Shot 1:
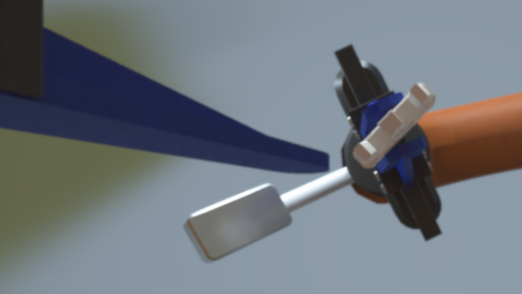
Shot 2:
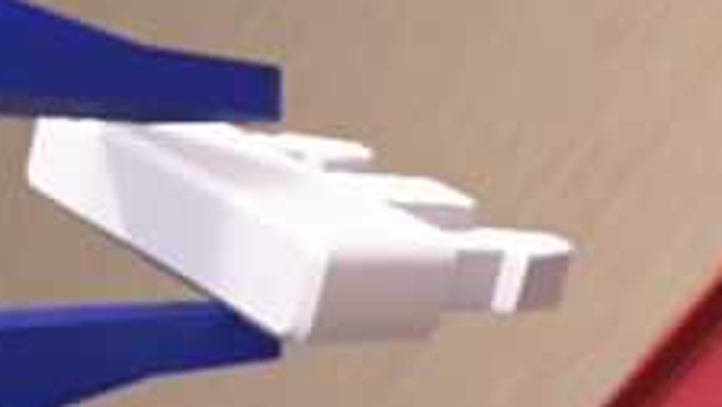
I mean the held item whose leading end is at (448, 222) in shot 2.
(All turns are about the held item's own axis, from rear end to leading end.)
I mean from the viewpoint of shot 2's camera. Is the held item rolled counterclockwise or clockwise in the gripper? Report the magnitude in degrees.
19° clockwise
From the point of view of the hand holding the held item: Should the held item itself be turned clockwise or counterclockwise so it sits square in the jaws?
counterclockwise
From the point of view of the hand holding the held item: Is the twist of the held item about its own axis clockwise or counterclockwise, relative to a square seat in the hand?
clockwise
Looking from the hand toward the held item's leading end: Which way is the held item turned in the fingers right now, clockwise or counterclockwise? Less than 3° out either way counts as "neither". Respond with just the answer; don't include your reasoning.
clockwise
